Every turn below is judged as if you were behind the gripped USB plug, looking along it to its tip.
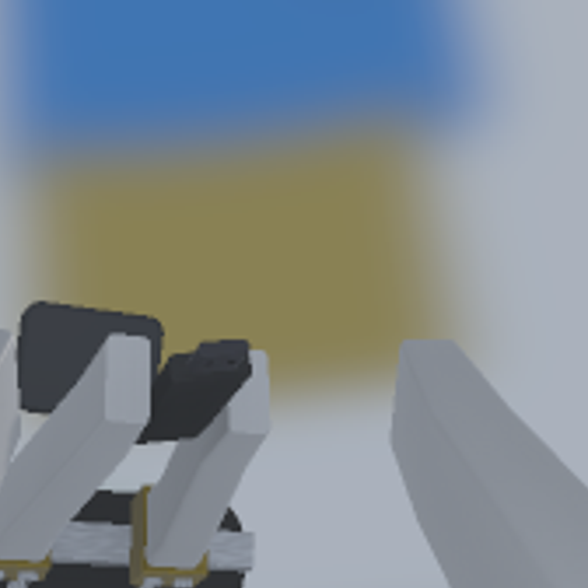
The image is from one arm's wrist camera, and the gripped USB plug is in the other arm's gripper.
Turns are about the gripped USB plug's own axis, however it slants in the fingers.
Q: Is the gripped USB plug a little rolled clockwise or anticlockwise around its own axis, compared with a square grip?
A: Clockwise
